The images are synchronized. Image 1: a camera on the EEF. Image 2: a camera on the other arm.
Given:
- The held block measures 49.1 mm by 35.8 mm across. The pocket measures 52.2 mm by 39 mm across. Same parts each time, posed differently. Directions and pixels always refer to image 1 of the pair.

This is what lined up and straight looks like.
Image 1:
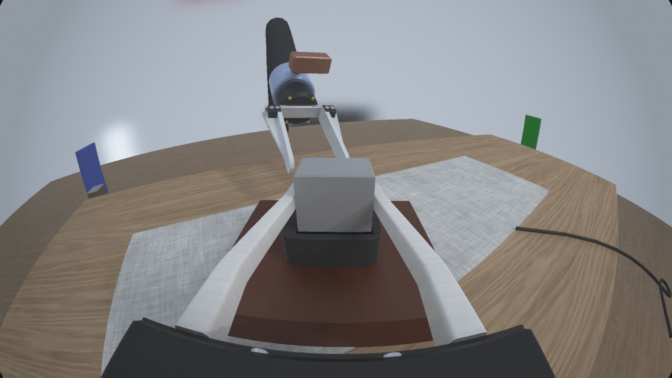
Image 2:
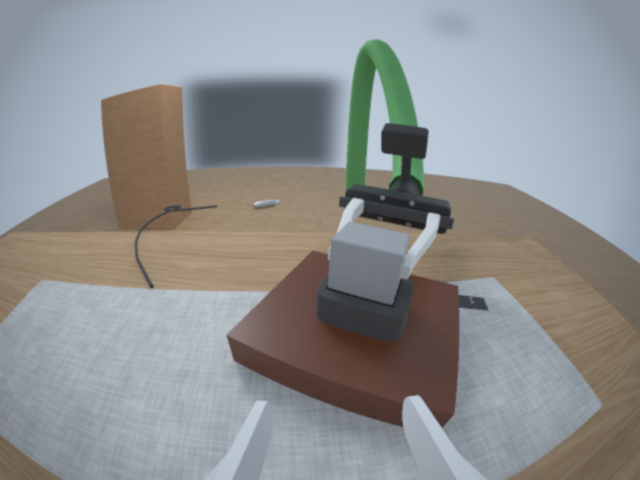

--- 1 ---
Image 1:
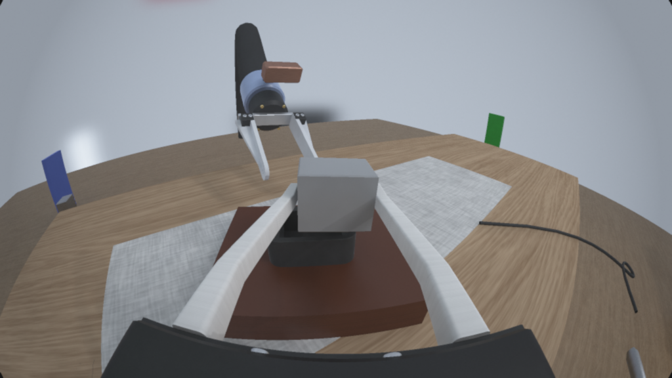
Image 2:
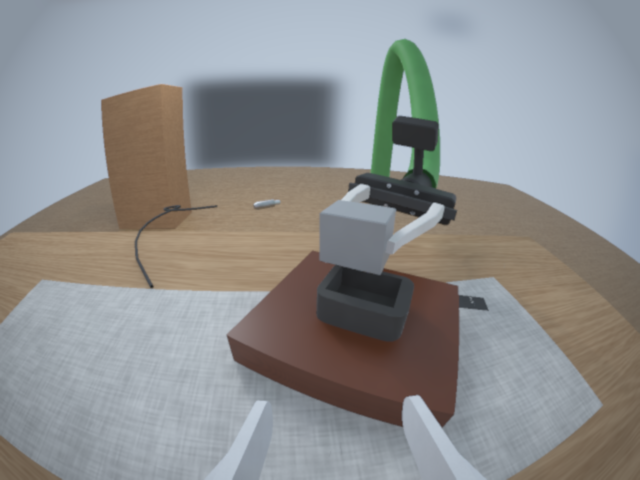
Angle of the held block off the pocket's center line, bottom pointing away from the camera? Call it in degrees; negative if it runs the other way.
0

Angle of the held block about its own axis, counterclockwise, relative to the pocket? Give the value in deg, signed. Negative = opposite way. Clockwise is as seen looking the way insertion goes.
-1

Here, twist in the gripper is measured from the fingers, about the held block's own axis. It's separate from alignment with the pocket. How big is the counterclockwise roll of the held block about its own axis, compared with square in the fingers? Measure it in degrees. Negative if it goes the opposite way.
7

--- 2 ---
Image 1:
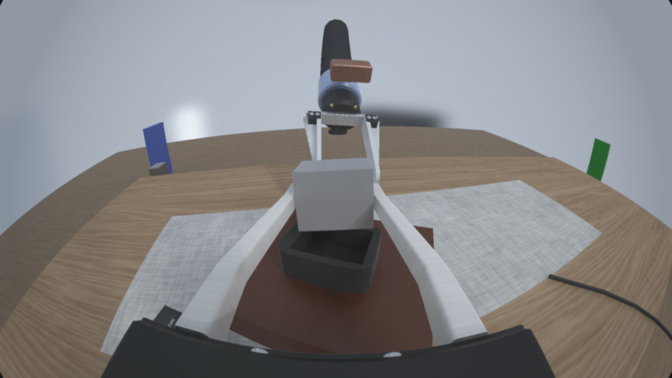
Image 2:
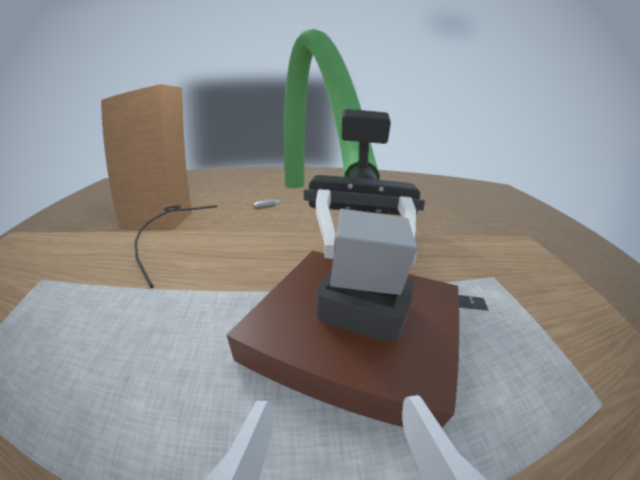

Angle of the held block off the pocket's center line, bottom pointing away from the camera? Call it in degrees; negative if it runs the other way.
-8

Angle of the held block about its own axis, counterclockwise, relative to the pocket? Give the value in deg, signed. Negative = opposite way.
17

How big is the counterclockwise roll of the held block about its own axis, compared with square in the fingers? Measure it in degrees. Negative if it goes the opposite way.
0
